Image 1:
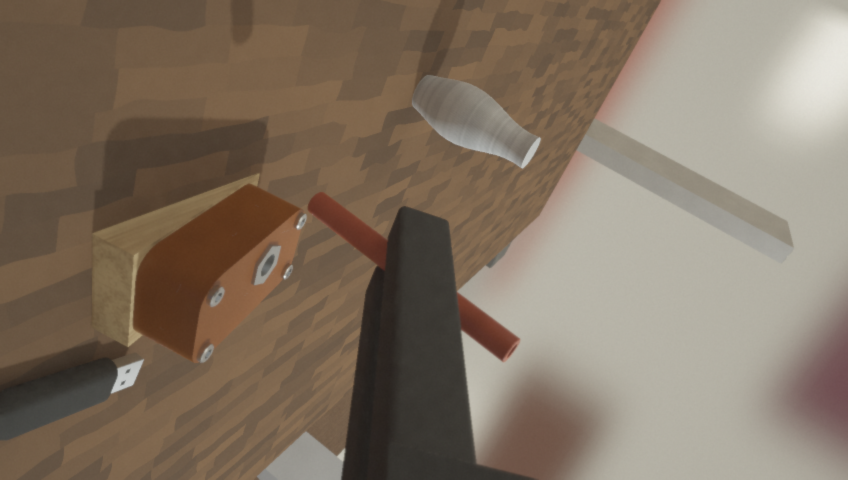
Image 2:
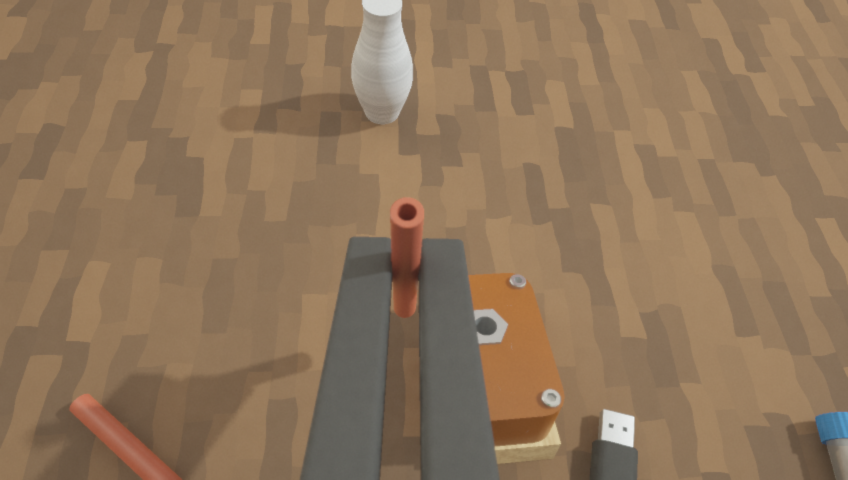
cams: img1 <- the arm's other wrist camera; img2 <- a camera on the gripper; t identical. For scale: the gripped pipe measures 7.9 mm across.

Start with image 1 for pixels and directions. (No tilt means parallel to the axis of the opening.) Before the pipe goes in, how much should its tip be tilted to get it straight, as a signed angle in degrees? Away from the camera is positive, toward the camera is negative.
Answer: -17°

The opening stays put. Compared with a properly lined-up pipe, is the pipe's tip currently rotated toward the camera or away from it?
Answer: The tip is rotated 17° away from the camera.

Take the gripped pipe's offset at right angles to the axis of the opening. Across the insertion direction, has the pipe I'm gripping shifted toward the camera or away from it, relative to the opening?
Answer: It has shifted toward the camera.

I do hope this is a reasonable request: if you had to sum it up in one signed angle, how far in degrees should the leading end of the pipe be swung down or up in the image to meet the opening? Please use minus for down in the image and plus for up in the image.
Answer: -10°

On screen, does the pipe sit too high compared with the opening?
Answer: Yes
